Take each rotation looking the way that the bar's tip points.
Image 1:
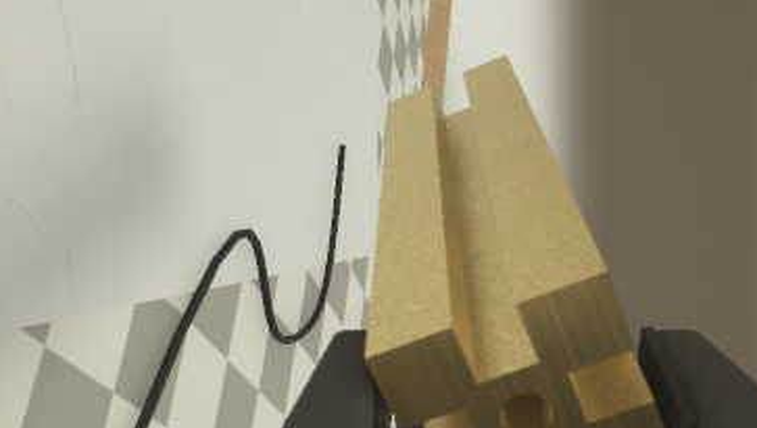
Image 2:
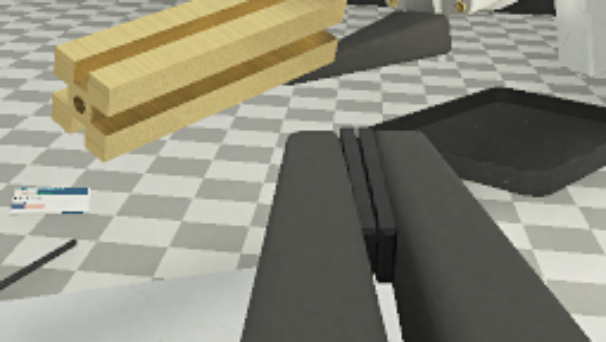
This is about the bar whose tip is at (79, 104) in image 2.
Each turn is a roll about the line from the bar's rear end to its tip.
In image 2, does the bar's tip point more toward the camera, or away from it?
Toward
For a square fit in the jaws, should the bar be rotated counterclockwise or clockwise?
Clockwise
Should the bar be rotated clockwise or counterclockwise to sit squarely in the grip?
Clockwise
